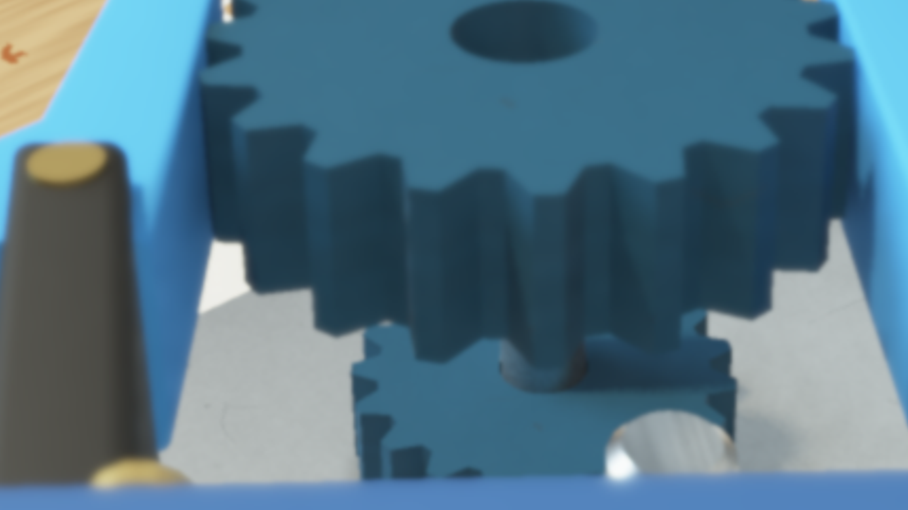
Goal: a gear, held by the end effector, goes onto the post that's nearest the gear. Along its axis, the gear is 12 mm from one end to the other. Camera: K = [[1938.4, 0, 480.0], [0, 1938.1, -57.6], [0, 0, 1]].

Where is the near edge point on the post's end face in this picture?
(673, 478)
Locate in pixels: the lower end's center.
(526, 184)
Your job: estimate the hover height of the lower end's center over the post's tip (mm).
22.0
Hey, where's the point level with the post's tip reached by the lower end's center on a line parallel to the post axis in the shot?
(529, 425)
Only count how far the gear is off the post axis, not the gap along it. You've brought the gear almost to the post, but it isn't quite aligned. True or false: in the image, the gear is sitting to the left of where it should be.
True
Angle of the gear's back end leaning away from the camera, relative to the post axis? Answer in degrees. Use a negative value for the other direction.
2
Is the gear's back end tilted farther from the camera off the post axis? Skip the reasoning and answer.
Yes
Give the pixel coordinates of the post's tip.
(672, 443)
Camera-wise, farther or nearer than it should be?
Farther
